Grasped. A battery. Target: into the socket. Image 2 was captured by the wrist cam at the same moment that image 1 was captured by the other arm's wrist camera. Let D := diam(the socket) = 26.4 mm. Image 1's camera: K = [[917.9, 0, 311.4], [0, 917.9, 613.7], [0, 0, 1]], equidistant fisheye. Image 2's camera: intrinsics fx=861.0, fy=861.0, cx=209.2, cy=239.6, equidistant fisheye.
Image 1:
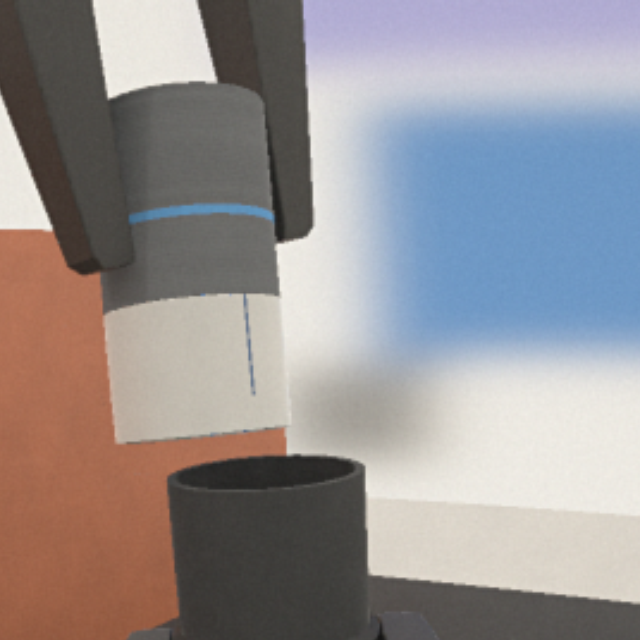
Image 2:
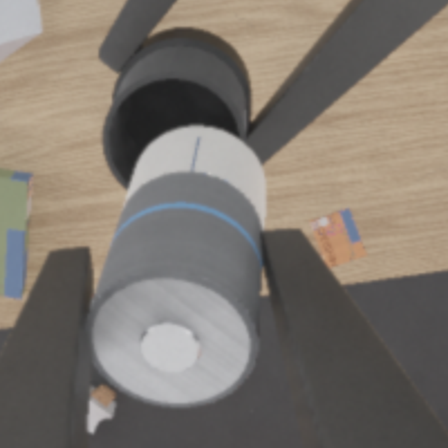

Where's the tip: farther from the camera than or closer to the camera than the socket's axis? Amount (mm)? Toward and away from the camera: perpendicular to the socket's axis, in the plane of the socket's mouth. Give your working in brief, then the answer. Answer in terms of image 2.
Image 2: tip at [199, 186], socket at [173, 142]
Image 1: tip at [204, 435], socket at [265, 471]
Let g be the gap along the axis, d the offset away from image 2's camera, and s the offset to the right in image 2
s ≈ 6.5 mm
In image 2 it looks 7.4 mm out along the axis: 0.33 g + 0.94 d - 0.05 s = 7.4
In image 1 it looks 5.9 mm out along the axis: 0.98 g + 0.15 d - 0.09 s = 5.9
Solving: g = 5.7 mm, d = 6.2 mm
Answer: farther, 6.2 mm
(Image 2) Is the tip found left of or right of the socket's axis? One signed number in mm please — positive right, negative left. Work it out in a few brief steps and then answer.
Tip at [199, 186], socket at [173, 142]
Gap along the axis ≈ 5.6 mm
Pushed straight in, it lands at [201, 176]
Its miss has a component of 32.3 px right
Scale that way ≈ 4.97 px/mm
Offset = 32.3 / 4.97 = 6.5 mm
Answer: +6.5
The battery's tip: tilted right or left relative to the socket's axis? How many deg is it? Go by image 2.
right, 2 degrees
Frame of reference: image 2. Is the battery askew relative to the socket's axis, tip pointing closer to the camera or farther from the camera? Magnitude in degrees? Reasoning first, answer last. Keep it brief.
If it were straight, the battery would be seen about 22° from end-on
It's seen about 28° from end-on
Its tail end leans 28 - 22 = 6° farther from the camera, so its tip points closer to the camera
Answer: closer, 6 degrees
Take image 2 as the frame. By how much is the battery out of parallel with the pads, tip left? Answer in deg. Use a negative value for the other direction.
-9
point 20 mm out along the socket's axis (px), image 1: [257, 334]
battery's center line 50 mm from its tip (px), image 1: [176, 110]
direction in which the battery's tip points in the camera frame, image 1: [0.09, 0.97, 0.23]
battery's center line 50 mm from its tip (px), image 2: [170, 344]
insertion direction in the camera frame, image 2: [0.03, -0.43, 0.90]
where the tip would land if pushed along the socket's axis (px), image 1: [206, 472]
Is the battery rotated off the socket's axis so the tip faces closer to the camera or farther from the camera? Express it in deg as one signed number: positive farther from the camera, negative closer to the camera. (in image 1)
-6
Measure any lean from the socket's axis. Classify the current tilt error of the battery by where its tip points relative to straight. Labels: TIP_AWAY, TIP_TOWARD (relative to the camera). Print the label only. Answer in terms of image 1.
TIP_TOWARD
